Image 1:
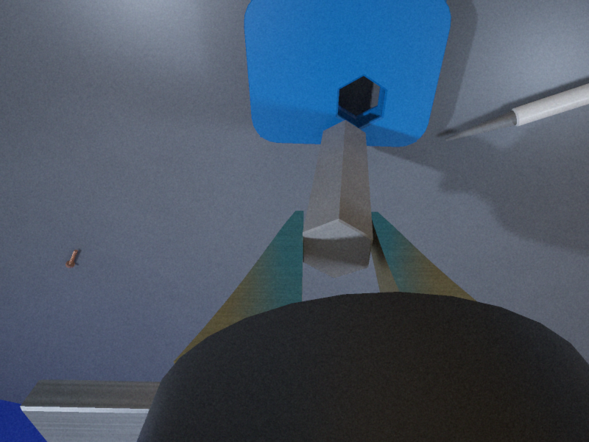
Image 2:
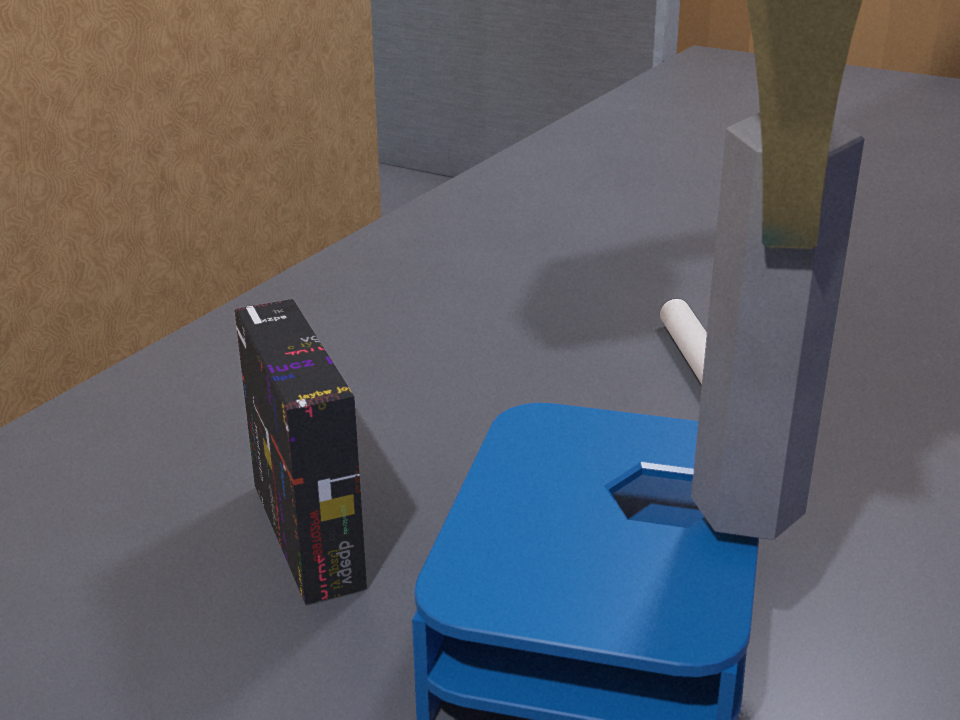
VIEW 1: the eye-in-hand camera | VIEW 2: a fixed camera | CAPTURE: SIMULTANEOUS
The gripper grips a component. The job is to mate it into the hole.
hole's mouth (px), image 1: (360, 103)
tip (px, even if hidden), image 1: (343, 142)
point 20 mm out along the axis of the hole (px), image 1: (363, 116)
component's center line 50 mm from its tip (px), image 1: (340, 187)
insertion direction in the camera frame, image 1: [0.08, -0.58, 0.81]
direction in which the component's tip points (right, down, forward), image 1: [0.13, -0.58, 0.80]
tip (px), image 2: (747, 507)
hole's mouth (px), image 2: (663, 493)
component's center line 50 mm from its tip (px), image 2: (770, 321)
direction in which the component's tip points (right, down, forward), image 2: [0.01, 0.86, 0.51]
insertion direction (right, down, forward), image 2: [0.01, 0.88, 0.47]
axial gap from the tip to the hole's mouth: 4.7 mm
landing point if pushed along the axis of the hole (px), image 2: (745, 523)
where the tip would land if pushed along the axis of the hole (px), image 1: (343, 139)
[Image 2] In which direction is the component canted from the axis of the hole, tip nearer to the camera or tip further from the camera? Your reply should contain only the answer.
further
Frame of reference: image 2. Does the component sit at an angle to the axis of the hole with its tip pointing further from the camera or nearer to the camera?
further
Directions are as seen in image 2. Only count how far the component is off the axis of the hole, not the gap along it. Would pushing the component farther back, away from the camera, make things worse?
No
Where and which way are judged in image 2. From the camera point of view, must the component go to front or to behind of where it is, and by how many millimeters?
To behind, 8.6 mm
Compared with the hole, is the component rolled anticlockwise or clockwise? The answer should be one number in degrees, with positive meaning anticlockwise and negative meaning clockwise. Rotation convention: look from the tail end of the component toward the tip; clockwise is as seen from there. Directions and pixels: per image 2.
0
